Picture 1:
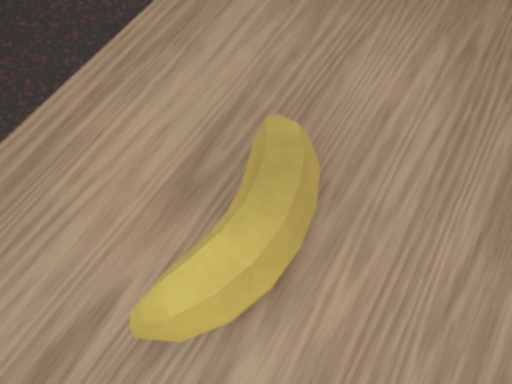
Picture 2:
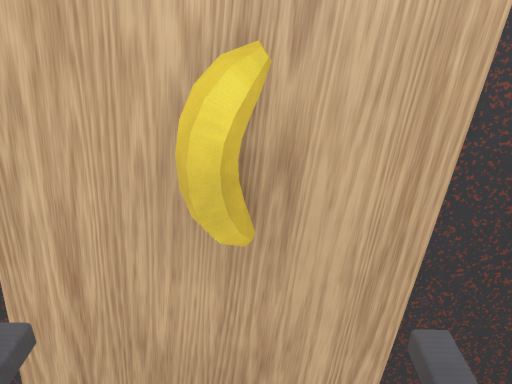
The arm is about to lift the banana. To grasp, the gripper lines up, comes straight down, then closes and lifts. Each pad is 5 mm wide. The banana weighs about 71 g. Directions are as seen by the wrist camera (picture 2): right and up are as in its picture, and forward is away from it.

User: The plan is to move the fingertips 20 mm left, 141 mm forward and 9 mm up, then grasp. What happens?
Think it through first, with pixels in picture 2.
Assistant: Open fingertips: (127, 239) and (290, 241)
Their height above the table: 12 mm
Way in: clear.
The fingers overlap it by 7 mm from their tips.
They meet a corner or a slope.
That's too steep for friction to hold.
Answer: It slips out as the fingers close.
